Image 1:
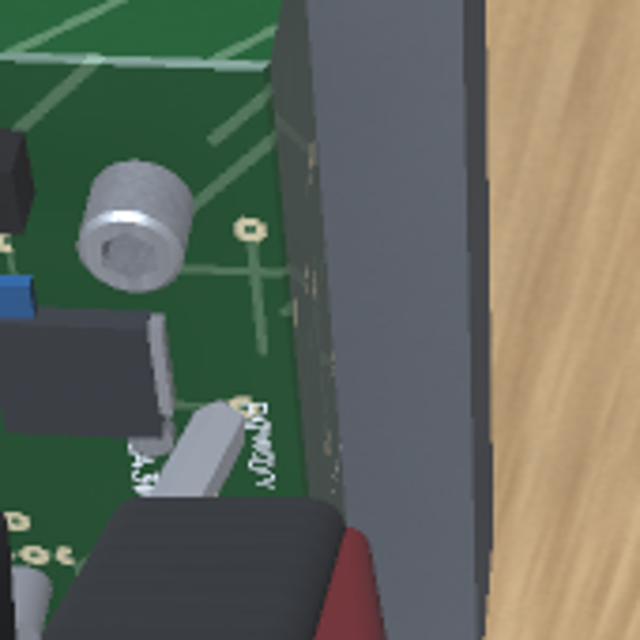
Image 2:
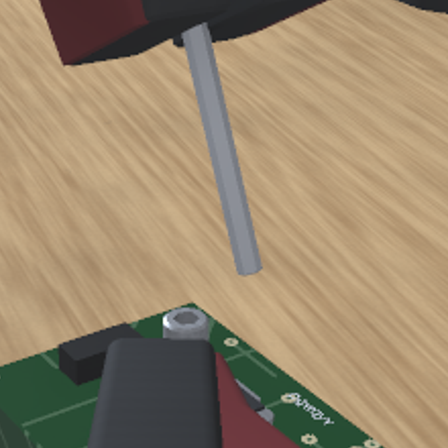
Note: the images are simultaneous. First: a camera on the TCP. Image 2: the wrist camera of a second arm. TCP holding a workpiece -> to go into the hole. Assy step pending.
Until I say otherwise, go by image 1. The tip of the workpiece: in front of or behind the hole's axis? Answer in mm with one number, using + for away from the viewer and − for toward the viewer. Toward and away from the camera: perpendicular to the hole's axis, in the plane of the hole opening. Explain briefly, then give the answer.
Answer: Image 1: tip at x=221, y=425, hole at x=129, y=256
Image 2: tip at x=250, y=272, hole at x=186, y=318
Let g be the gap along the axis, d the offset away from image 1's camera, and s the offset to the right in image 1
s ≈ 7.1 mm
In image 1 it looks 8.0 mm out along the axis: 0.67 g + 0.74 d - 0.03 s = 8.0
In image 2 it looks 5.9 mm out along the axis: 0.86 g - 0.49 d + 0.18 s = 5.9
Solving: g = 7.7 mm, d = 4.1 mm
=> 4.1
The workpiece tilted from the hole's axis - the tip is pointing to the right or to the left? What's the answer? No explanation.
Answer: Right
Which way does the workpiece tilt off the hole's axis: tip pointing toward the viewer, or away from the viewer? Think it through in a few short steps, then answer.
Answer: Tip at x=221, y=425
10 mm back along its center line: x=184, y=493
If it were straight, that would be at x=196, y=552
The difference has a component of 44.8 px toward the viewer
At about 12.41 px/mm, that's 44.8 / 12.41 = 3.6 mm
Its rear end leans asin(3.6 / 10) = 21° that way, so its tip points away from the viewer
=> Away
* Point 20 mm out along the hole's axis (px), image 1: x=69, y=505
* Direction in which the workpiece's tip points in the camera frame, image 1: [0.08, -0.44, 0.89]
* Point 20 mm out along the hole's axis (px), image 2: x=188, y=177
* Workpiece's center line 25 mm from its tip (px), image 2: x=205, y=74
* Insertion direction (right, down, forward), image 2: [-0.01, 0.82, 0.58]
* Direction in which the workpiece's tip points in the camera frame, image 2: [0.24, 0.93, 0.29]
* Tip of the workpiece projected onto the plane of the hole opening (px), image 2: x=247, y=324
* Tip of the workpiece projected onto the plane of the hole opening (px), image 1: x=238, y=334
